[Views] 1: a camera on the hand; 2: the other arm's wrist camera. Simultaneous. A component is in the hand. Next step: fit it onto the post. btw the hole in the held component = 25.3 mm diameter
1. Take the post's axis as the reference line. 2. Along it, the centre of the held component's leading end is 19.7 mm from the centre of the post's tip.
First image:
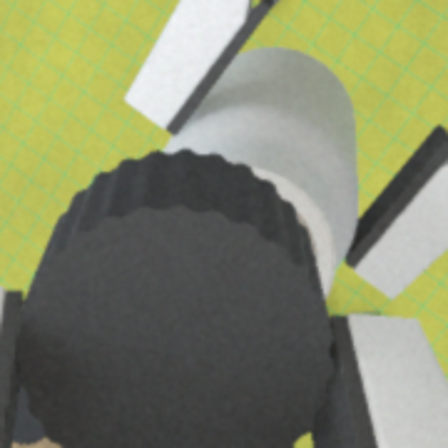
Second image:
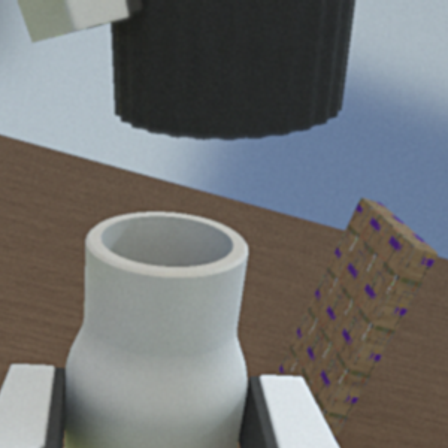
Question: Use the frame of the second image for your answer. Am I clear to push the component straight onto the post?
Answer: Not yet. Swing the component's rear end 5° right and 3° away from the camera, pivoting on its leading end. Shift the component 6 mm left. Then push it straight on.
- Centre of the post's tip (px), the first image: (237, 260)
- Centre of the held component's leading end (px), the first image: (179, 280)
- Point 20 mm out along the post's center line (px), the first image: (222, 318)
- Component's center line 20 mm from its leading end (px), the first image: (172, 356)
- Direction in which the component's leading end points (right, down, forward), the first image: [0.09, -0.33, 0.94]
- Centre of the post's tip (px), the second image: (166, 239)
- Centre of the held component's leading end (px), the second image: (225, 105)
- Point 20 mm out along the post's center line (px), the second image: (178, 99)
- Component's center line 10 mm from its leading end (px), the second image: (228, 24)
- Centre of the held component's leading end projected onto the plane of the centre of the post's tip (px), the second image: (209, 242)
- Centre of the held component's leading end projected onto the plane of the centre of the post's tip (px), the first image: (199, 228)
